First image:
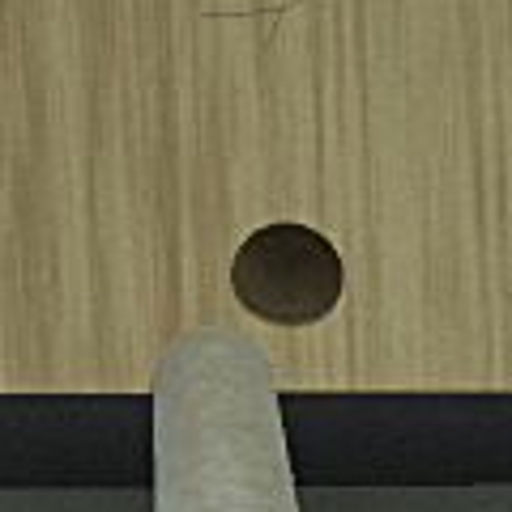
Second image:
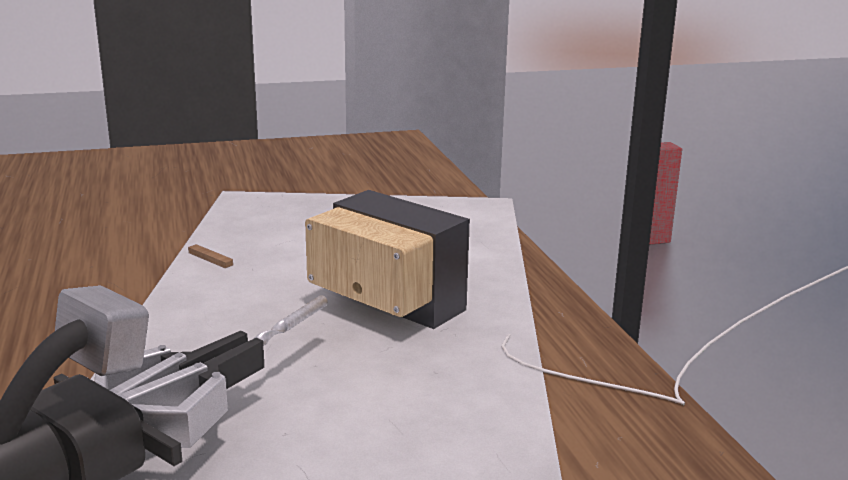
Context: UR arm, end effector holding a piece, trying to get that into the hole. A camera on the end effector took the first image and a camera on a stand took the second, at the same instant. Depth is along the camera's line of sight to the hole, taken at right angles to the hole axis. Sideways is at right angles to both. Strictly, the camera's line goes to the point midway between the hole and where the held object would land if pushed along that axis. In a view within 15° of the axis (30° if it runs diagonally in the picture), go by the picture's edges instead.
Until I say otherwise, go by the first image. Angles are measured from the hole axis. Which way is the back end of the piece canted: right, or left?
It's canted right.
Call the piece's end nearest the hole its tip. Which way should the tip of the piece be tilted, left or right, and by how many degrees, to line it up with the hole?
Right, 8 degrees
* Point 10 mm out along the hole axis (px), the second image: (347, 293)
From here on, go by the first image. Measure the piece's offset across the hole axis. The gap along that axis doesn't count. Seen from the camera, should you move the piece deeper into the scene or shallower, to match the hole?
Deeper
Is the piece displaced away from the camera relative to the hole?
No
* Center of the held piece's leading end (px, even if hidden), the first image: (212, 379)
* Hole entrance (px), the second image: (357, 288)
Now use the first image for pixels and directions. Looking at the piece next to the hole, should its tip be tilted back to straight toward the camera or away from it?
Its tip should be tilted back toward the camera.
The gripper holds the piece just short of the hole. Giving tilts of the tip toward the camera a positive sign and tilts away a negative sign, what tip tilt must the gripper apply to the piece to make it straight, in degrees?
+4°
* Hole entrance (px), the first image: (287, 276)
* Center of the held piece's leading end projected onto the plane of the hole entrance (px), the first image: (263, 255)
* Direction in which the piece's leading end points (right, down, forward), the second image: [0.49, -0.31, 0.82]
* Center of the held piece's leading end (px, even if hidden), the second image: (323, 300)
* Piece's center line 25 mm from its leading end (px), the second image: (301, 314)
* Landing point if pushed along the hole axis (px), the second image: (355, 285)
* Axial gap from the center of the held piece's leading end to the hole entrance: 31.5 mm
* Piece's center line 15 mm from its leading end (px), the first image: (220, 451)
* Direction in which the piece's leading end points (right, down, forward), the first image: [-0.16, -0.24, 0.96]
